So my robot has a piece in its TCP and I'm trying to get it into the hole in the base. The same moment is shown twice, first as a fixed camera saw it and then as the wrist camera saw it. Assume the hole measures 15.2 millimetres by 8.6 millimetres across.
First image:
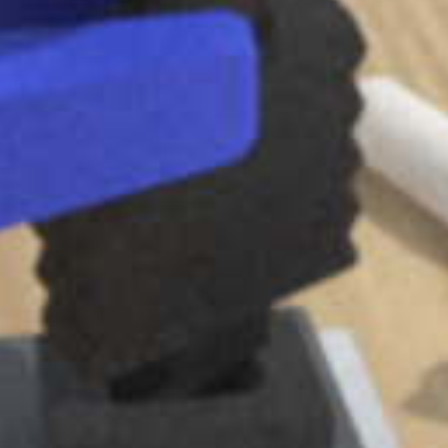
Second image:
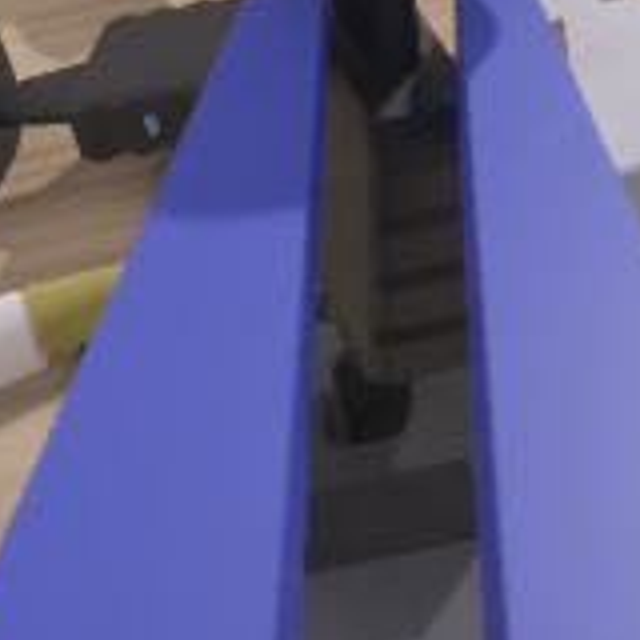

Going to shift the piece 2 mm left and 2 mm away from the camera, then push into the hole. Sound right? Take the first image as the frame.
Not yet. Swing the piece's tail end 16° away from the camera, pivoting on its tip. Turn it 20° clockwise, as seen from its tail end. Then make that move, and slide it straight in.
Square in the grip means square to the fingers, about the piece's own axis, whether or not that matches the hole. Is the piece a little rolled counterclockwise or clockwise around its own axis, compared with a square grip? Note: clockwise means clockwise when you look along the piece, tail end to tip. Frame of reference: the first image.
counterclockwise
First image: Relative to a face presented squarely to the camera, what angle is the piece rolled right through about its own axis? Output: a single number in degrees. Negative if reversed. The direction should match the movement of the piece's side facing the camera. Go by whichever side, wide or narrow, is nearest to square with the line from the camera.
29
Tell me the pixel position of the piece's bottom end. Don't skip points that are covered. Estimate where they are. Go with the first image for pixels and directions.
(203, 348)
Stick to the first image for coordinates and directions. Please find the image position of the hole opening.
(180, 372)
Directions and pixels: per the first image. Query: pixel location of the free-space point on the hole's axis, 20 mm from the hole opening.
(177, 196)
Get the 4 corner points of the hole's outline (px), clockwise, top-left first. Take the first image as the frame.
(99, 357), (246, 341), (264, 388), (111, 404)
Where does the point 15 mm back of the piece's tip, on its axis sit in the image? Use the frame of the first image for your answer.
(199, 241)
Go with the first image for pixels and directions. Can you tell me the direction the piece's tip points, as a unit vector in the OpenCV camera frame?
[0.02, 0.63, 0.78]
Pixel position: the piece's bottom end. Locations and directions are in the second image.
(376, 345)
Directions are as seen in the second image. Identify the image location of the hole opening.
(368, 390)
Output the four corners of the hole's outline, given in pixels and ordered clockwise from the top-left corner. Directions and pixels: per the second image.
(331, 353), (408, 336), (408, 430), (326, 448)
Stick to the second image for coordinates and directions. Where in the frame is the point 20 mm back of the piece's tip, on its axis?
(376, 189)
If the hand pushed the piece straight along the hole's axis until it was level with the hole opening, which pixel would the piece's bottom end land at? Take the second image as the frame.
(386, 374)
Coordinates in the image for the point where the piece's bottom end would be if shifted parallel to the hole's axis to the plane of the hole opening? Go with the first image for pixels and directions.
(204, 380)
